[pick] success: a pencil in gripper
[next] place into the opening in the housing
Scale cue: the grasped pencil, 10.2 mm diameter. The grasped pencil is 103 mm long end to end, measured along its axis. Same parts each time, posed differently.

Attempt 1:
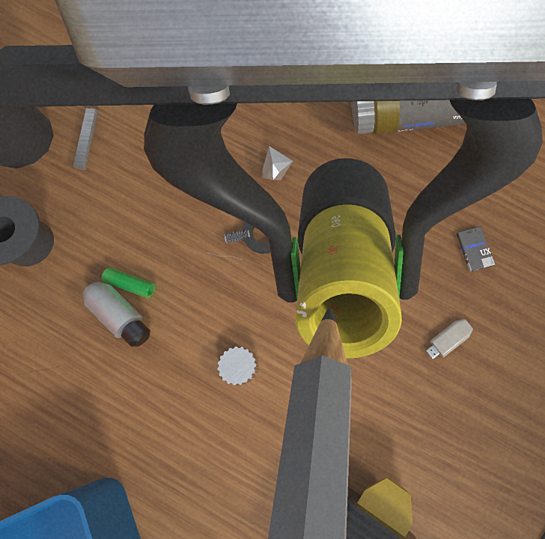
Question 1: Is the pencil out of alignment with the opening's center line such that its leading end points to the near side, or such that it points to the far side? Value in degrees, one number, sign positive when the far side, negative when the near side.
-2.4
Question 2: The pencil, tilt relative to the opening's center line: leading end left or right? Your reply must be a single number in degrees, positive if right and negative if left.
2.8
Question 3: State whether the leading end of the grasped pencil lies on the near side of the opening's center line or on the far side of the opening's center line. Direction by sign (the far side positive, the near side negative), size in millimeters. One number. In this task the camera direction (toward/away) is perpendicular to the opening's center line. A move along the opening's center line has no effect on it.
-3.4
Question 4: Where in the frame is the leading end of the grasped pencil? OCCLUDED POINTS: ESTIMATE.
[329, 310]

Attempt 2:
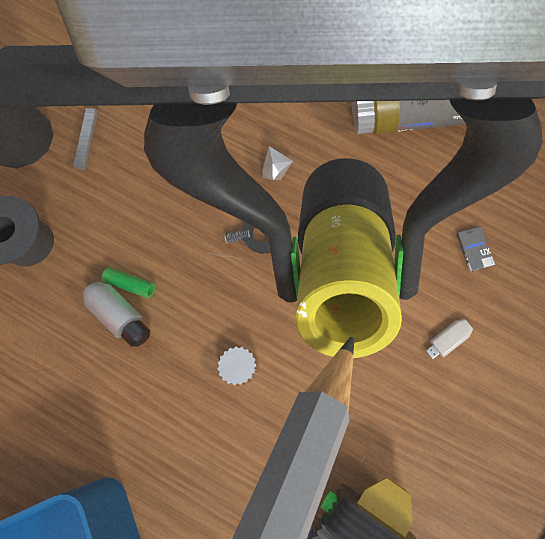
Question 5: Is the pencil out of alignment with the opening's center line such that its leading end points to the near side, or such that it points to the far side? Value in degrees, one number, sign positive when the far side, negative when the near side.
-9.3
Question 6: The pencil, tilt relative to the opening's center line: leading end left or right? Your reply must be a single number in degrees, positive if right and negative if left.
20.0
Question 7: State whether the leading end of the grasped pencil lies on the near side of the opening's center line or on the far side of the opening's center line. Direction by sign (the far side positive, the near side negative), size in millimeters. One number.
3.7
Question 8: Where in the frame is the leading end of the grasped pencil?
[352, 338]

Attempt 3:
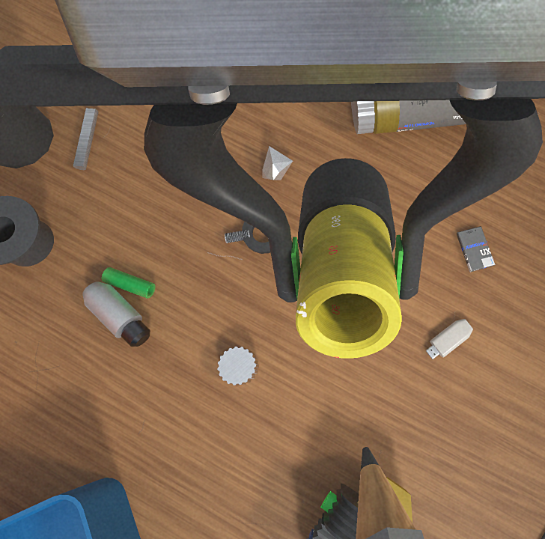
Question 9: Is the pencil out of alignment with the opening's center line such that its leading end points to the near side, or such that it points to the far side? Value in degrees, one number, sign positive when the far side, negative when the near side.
3.3
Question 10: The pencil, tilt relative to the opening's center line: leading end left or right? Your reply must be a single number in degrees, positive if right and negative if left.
-8.8
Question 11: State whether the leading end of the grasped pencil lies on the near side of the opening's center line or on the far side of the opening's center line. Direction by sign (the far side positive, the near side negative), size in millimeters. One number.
4.2
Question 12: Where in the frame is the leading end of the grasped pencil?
[365, 449]

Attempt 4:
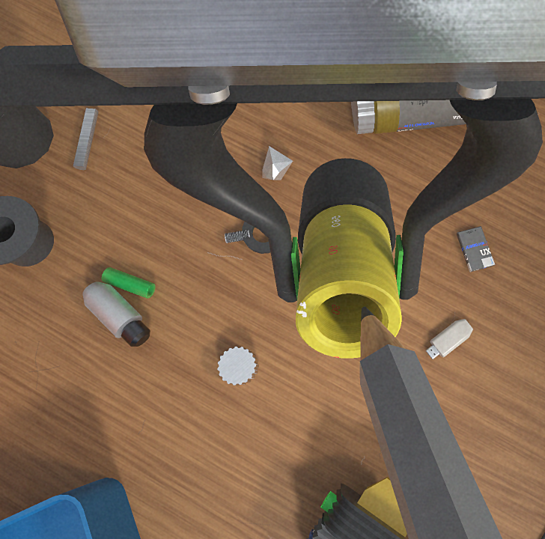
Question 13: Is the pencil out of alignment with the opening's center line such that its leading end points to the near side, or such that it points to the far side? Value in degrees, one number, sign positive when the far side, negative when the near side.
1.8
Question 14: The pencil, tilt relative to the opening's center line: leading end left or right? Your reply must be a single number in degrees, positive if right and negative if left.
-11.6
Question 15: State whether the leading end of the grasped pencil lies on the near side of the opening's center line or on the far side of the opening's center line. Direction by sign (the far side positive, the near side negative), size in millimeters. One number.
-3.7
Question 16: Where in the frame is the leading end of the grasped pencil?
[364, 308]

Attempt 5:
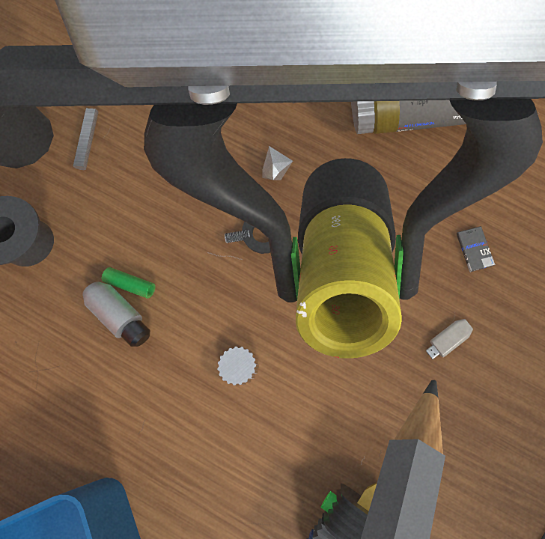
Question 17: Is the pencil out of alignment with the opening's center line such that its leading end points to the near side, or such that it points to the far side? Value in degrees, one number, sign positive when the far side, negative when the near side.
-1.2
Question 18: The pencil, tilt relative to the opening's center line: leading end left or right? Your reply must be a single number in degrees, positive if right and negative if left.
19.7
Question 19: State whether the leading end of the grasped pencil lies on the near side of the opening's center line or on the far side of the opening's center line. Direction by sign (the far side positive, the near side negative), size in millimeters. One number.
7.8
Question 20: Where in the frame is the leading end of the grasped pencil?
[433, 381]

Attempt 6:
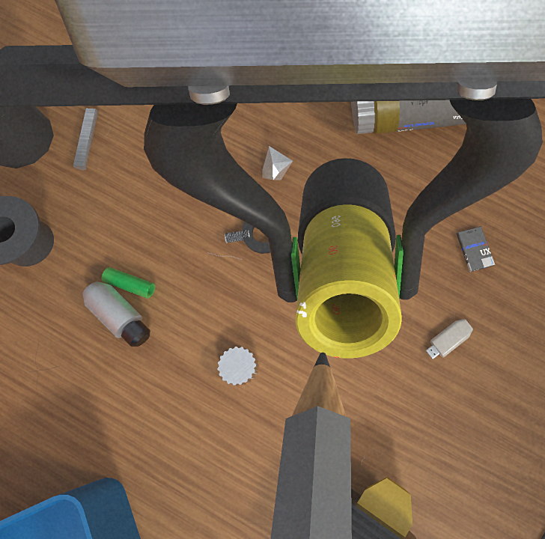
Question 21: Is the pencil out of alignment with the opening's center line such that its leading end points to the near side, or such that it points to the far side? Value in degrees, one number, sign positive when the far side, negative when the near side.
2.9
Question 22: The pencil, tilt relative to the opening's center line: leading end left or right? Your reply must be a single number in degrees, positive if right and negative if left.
0.6
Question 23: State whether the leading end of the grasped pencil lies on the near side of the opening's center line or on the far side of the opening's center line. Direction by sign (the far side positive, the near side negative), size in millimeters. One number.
-3.3
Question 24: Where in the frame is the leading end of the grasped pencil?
[322, 354]

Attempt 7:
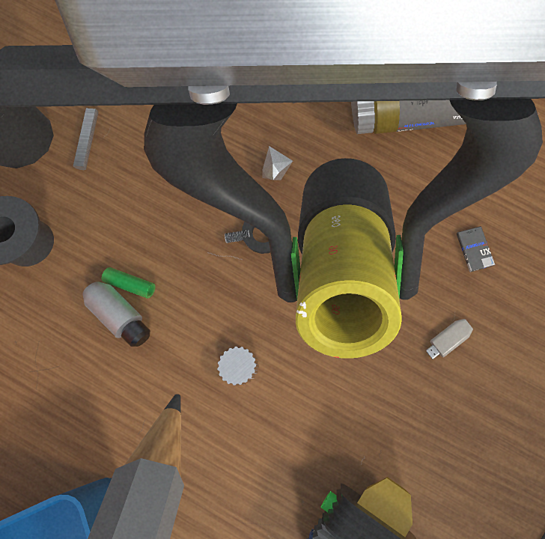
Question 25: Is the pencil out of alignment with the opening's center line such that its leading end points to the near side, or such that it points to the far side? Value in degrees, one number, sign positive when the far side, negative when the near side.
0.0
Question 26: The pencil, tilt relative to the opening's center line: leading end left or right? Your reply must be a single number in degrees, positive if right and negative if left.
0.0
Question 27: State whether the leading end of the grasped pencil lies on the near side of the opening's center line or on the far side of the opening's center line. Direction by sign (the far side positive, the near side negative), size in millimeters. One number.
11.8
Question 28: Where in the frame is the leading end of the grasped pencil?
[177, 395]

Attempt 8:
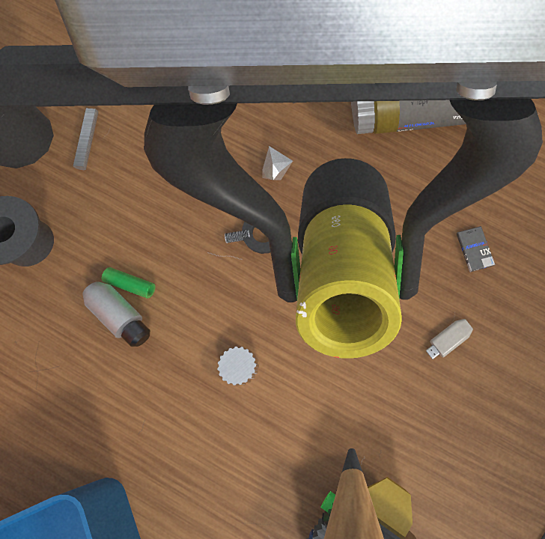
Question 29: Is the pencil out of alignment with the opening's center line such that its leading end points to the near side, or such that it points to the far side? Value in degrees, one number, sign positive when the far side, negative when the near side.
0.0
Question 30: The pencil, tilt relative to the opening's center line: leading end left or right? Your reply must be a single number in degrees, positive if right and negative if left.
0.0
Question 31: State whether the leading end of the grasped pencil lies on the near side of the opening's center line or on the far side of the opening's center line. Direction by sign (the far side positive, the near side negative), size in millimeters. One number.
0.0
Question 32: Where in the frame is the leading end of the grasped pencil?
[351, 450]
